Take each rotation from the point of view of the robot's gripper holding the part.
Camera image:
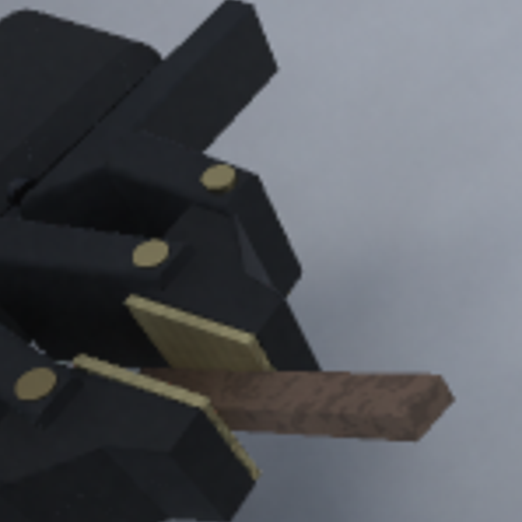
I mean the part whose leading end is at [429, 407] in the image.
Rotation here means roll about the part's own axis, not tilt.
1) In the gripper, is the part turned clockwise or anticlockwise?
anticlockwise
